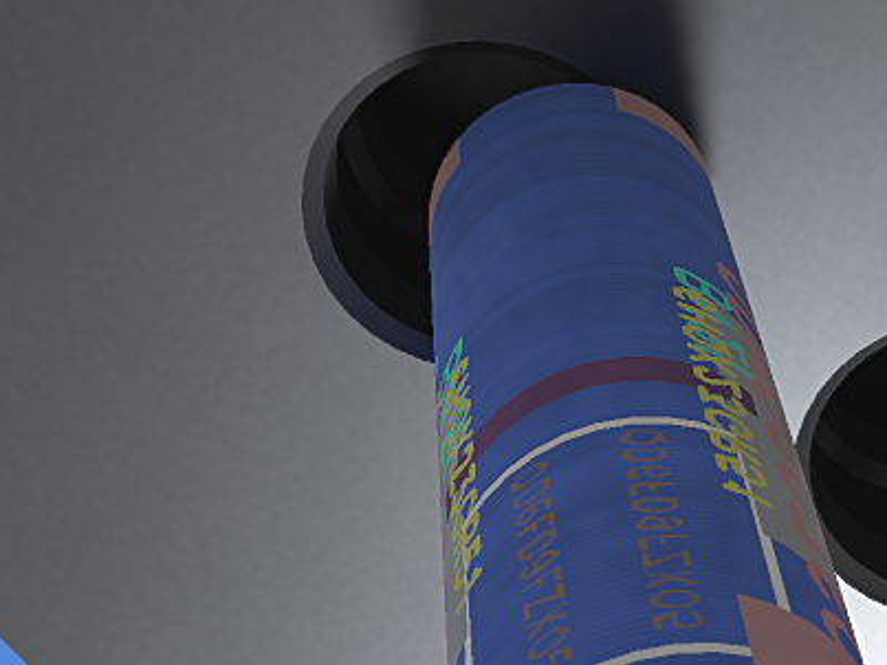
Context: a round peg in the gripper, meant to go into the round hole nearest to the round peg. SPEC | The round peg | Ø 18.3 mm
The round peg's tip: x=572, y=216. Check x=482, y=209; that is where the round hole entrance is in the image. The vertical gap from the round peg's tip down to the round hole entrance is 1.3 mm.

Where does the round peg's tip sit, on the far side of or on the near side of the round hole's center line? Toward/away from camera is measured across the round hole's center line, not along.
Near side

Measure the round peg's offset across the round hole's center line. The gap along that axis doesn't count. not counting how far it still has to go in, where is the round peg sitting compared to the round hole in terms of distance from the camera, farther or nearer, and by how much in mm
nearer, 1.1 mm

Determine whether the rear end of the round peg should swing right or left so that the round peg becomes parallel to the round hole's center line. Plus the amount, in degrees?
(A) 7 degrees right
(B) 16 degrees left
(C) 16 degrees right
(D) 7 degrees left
D

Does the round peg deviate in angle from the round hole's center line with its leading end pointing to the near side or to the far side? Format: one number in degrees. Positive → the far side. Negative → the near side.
1
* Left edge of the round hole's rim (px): x=321, y=184
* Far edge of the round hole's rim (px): x=459, y=352
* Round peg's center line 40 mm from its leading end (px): x=631, y=545
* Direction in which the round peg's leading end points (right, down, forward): [-0.15, -0.31, 0.94]
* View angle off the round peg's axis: 24 degrees
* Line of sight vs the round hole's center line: 24 degrees
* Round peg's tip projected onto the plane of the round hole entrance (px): x=573, y=208
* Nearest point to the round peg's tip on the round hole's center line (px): x=480, y=217
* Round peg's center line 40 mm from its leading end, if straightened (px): x=530, y=551
